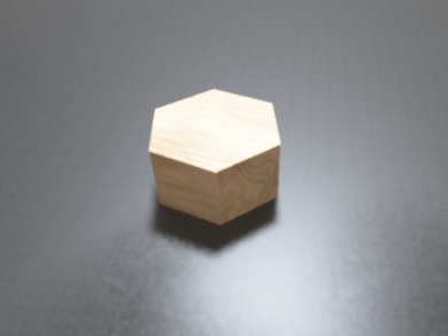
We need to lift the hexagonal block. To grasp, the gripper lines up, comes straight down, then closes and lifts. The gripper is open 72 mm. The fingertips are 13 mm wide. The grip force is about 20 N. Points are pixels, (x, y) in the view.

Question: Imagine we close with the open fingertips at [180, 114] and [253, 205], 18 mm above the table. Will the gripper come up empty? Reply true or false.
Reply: false
